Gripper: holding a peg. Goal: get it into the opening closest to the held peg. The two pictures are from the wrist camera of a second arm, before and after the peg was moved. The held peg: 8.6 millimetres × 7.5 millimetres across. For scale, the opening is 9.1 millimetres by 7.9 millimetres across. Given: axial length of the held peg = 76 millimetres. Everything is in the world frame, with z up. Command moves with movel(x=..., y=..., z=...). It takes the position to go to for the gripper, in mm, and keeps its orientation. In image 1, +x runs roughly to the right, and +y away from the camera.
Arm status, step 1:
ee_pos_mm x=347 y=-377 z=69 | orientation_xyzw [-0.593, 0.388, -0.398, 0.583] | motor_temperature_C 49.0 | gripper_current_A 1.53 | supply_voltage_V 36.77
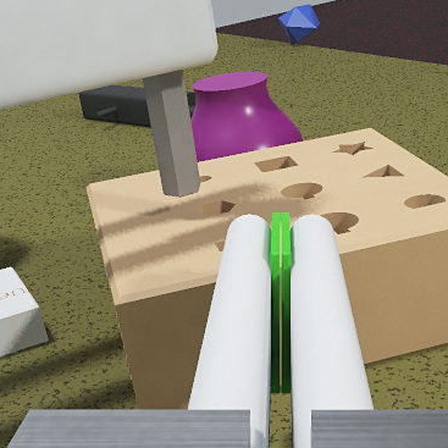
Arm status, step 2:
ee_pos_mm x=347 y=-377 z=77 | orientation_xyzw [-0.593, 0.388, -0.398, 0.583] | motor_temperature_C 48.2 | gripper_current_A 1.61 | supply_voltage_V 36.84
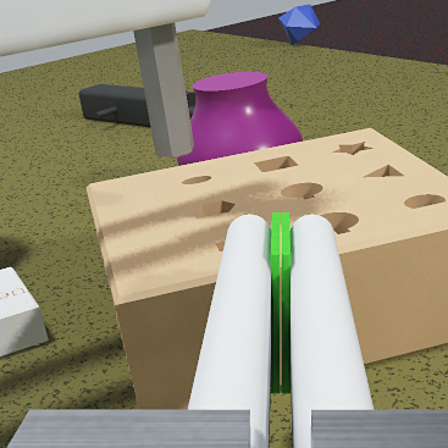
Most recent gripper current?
1.61 A
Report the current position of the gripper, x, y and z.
x=347 y=-377 z=77
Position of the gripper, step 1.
x=347 y=-377 z=69
